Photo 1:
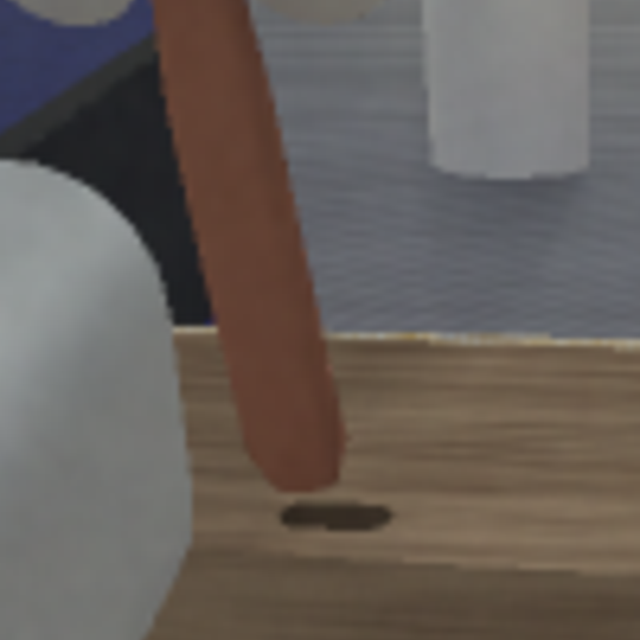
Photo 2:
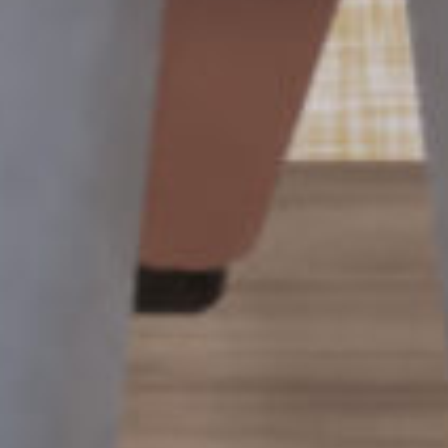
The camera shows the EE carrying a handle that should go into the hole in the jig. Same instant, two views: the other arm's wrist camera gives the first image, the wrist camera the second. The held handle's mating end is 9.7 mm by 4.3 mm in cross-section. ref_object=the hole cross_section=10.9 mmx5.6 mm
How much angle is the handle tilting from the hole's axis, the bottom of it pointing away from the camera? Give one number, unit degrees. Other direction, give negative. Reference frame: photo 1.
-2

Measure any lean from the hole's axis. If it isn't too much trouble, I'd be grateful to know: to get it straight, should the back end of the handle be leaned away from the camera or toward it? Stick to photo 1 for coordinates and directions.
Toward

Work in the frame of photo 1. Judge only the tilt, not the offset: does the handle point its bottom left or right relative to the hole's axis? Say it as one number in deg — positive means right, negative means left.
7

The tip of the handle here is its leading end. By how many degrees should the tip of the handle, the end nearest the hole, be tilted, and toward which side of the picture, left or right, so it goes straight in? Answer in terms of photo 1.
7° to the left
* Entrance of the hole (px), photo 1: (335, 516)
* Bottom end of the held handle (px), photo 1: (306, 486)
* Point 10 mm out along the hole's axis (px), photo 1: (325, 416)
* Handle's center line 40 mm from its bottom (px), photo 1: (211, 64)
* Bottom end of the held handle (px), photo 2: (179, 249)
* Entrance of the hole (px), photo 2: (146, 274)
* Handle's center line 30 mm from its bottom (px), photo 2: (231, 43)
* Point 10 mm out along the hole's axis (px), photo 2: (137, 217)
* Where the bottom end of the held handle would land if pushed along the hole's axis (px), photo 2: (181, 266)
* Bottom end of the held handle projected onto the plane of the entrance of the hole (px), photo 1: (310, 517)

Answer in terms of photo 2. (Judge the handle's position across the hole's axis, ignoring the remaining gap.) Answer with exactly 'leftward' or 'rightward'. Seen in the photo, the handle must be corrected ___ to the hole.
leftward
